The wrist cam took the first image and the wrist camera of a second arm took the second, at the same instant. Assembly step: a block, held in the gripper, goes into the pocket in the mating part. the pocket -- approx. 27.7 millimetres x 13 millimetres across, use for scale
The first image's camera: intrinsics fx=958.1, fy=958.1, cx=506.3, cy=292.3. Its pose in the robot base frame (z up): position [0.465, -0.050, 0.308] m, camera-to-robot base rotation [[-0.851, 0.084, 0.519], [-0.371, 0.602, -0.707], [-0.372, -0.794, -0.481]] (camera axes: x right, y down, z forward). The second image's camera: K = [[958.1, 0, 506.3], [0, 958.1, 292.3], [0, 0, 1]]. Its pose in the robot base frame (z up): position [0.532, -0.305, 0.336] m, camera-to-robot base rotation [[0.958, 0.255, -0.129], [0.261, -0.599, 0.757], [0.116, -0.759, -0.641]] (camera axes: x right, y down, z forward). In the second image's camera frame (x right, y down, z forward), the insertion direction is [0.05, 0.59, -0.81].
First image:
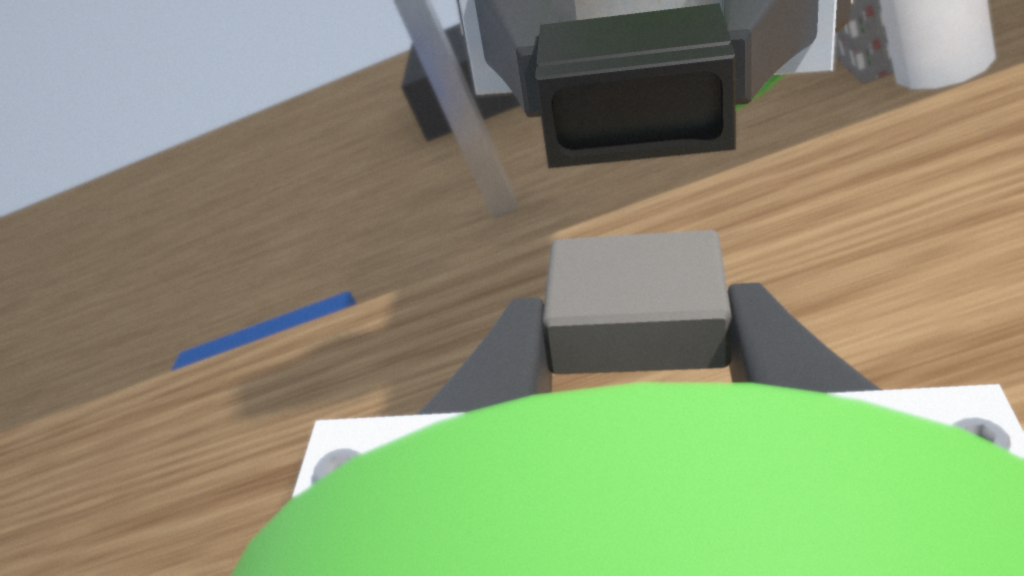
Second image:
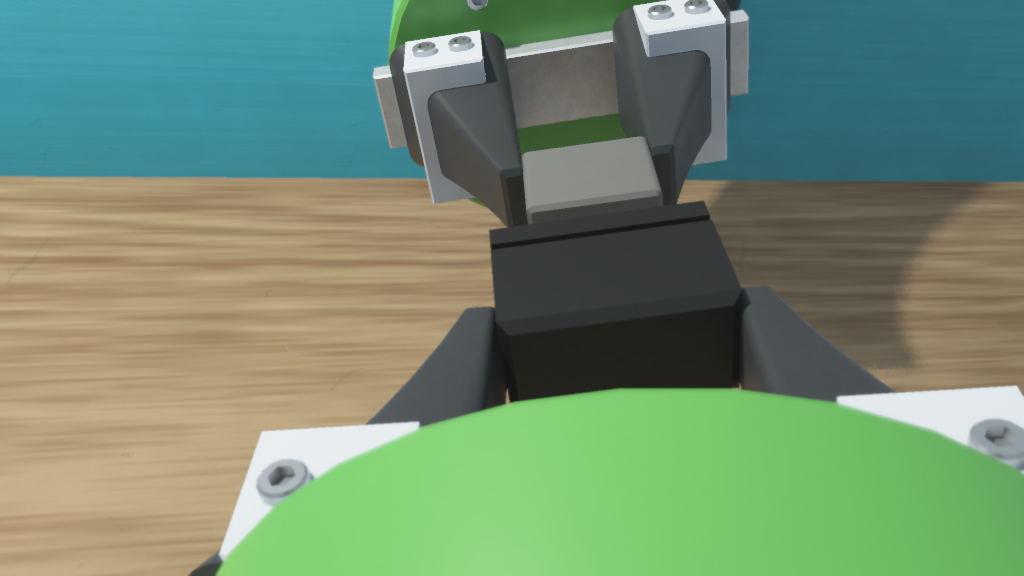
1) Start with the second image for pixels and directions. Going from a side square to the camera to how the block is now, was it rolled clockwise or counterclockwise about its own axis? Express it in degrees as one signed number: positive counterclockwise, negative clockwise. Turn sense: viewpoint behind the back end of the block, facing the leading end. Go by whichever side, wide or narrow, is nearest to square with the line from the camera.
4
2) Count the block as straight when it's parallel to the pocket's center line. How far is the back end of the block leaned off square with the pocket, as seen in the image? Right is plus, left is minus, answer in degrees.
2°
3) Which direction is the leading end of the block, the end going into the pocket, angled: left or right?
left
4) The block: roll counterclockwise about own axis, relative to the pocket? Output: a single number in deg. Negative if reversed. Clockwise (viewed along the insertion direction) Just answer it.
-1
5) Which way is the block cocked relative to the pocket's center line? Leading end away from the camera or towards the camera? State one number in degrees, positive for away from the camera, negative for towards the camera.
2
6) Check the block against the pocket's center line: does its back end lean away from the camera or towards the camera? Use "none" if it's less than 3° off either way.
none
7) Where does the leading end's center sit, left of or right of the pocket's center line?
Right
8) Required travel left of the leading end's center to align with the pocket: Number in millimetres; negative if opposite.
0.9
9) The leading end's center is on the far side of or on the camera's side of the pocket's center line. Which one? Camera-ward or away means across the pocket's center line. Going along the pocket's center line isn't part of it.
Far side
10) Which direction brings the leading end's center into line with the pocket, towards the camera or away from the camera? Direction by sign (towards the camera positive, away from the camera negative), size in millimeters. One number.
10.4
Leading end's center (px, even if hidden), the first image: (635, 259)
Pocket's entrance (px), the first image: (637, 115)
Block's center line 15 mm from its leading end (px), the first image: (636, 320)
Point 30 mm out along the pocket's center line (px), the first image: (647, 213)
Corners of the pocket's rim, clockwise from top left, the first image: (549, 88), (722, 69), (723, 141), (558, 158)
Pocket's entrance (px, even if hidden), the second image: (599, 261)
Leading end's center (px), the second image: (596, 223)
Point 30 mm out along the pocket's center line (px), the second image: (577, 166)
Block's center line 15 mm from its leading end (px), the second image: (588, 179)
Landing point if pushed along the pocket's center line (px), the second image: (618, 311)
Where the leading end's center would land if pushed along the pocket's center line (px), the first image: (628, 170)
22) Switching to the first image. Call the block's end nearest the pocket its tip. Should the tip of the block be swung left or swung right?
It should be swung left.
